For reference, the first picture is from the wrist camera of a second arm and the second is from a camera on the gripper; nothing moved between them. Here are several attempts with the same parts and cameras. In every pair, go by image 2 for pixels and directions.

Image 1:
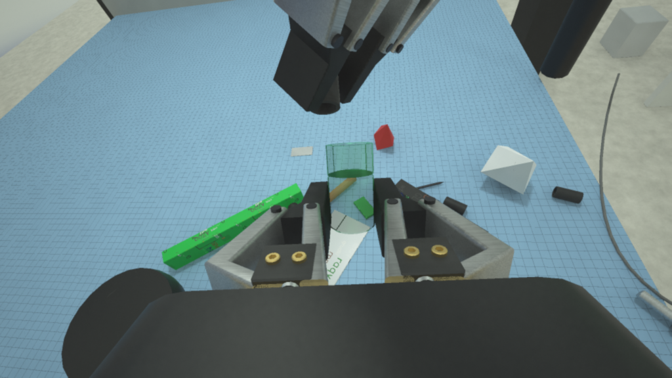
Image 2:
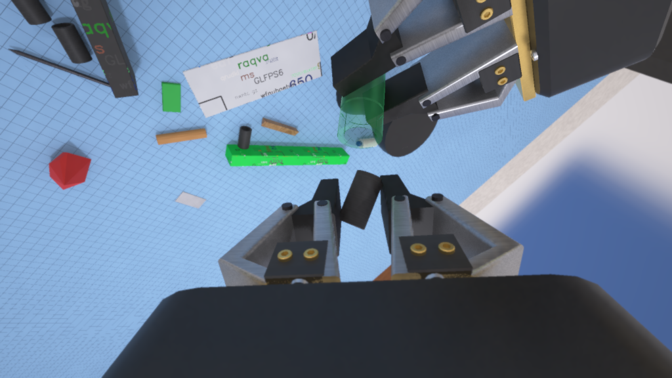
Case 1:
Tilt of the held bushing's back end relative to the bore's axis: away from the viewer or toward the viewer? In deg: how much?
Away, 14°
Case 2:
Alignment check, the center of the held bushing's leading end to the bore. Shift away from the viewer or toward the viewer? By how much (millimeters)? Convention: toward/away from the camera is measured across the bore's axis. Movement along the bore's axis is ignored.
Toward, 8.4 mm
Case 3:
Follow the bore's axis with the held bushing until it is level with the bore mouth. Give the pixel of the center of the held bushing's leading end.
(372, 146)

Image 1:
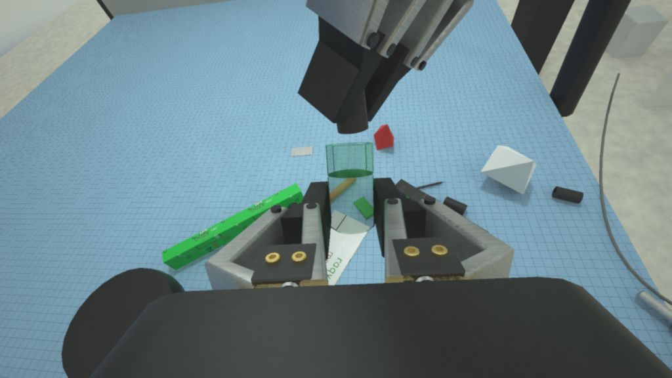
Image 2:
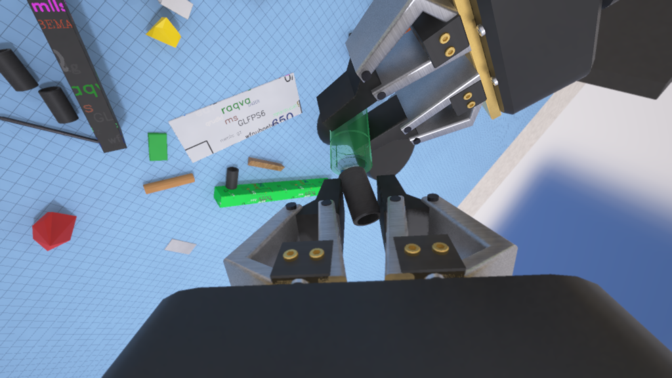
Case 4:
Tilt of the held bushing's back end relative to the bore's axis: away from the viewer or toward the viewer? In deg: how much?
Toward, 2°
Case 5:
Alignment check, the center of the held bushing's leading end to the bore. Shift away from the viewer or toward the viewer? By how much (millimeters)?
Away, 2.6 mm
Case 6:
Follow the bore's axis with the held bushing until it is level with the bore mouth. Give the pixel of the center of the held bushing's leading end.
(351, 163)

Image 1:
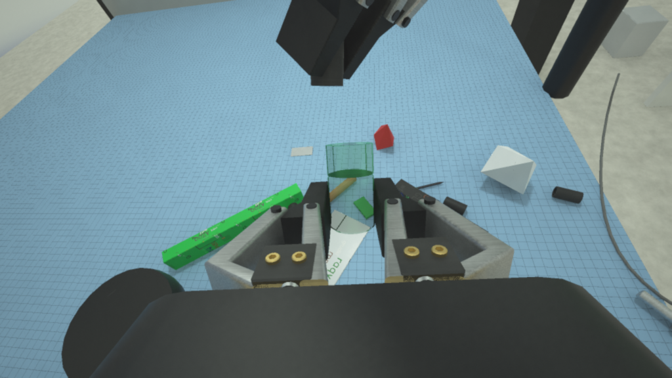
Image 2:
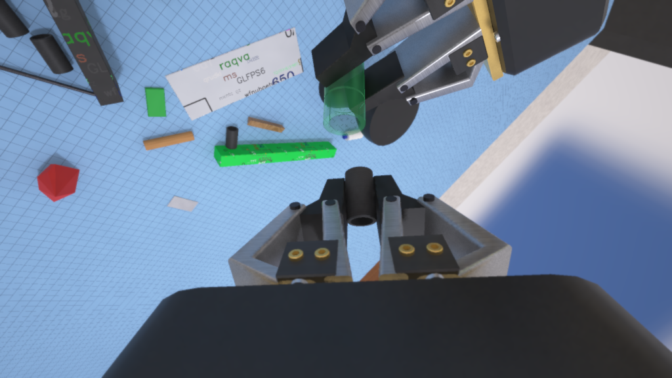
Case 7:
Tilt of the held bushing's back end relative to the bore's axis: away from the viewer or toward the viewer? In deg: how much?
Toward, 7°
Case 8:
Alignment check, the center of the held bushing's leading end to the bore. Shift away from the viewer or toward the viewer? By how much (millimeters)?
Toward, 5.7 mm
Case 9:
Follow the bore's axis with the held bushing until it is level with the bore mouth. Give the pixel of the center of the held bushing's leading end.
(358, 129)
